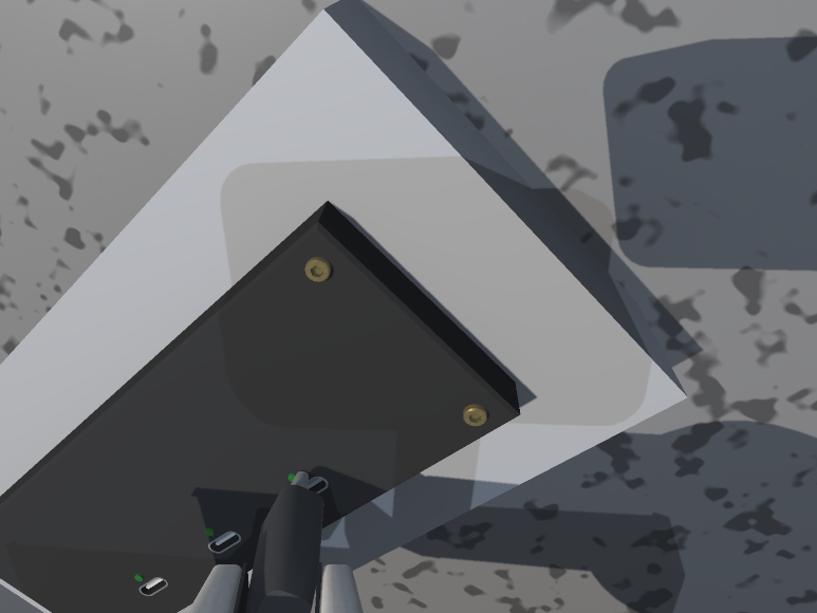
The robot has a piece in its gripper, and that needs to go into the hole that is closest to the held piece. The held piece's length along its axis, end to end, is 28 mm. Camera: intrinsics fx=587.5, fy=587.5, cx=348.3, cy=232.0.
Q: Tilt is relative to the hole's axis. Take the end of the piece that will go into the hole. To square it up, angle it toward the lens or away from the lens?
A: Toward the lens

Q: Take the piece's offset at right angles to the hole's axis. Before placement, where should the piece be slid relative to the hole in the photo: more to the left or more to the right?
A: It should be slid more to the right.

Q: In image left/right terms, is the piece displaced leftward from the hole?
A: Yes

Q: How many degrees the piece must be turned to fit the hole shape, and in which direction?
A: 20° clockwise

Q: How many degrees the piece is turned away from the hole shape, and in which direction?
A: 20° counterclockwise

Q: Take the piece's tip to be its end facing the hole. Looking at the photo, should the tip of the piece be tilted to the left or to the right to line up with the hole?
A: To the right.

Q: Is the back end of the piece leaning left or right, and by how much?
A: Right, 5°

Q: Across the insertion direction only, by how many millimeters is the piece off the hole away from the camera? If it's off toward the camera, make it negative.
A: -1 mm

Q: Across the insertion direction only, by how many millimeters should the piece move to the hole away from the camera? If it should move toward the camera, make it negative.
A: +1 mm

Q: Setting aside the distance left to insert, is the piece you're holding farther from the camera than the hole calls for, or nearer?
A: Nearer
